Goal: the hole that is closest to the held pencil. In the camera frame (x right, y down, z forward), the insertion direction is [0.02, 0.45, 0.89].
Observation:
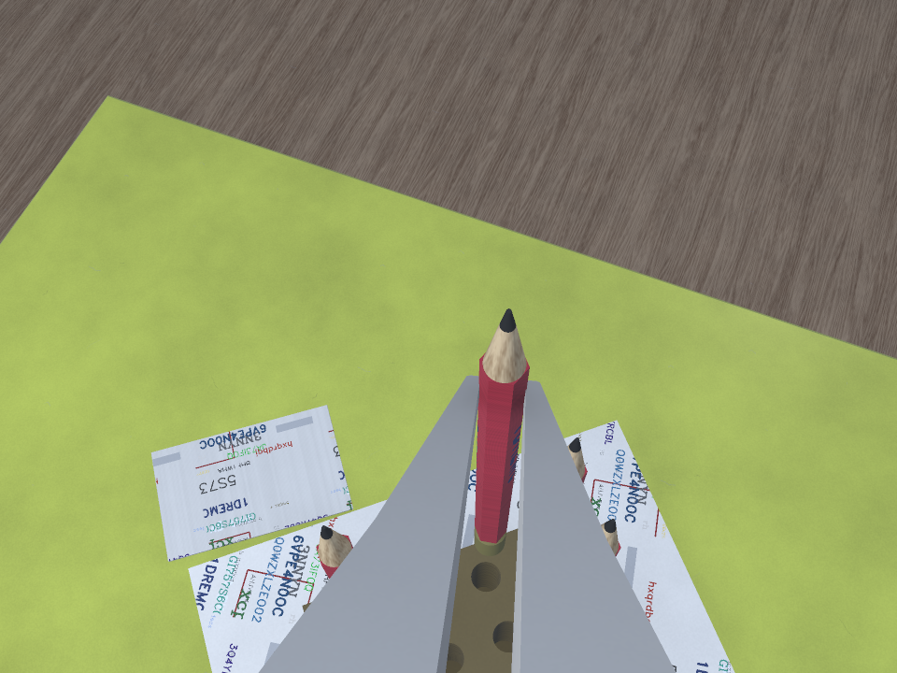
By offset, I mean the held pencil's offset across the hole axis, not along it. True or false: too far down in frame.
False
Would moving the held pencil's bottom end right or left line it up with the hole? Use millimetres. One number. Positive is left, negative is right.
+1
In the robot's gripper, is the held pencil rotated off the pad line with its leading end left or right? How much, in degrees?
0°
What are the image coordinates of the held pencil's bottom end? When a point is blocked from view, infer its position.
(489,541)
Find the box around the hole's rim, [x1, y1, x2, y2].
[471, 561, 500, 591]
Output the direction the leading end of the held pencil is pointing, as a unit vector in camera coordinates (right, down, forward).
[0.02, 0.45, 0.89]
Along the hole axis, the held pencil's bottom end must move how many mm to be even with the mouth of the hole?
Can't tell exactly when looking along the axis: roughly 21 to 52 mm. A side view would help.
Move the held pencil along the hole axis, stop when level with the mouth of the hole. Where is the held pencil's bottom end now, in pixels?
(487,564)
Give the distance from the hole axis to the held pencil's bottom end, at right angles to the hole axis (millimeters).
4
